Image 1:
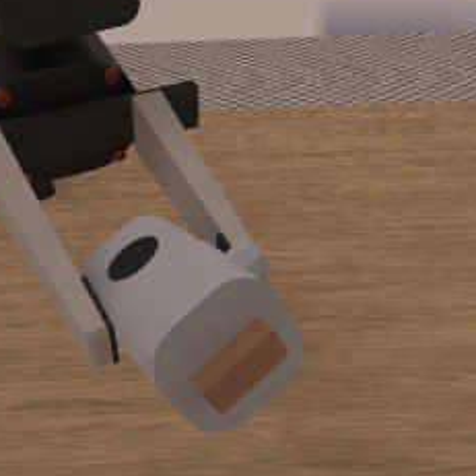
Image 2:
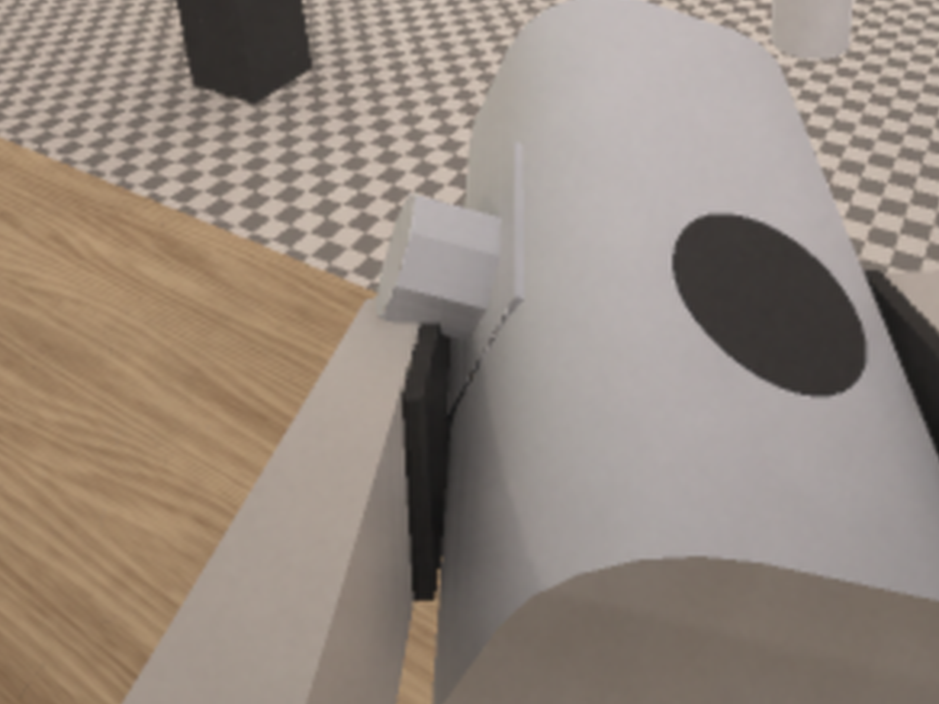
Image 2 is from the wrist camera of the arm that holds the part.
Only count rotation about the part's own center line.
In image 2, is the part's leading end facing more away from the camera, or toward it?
away

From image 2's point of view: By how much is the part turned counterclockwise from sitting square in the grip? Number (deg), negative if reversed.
-24

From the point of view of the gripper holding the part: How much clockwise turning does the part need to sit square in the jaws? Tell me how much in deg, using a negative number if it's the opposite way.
-24

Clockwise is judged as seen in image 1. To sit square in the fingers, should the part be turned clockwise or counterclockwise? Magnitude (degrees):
clockwise, 24°

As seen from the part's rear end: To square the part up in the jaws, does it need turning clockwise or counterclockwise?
counterclockwise
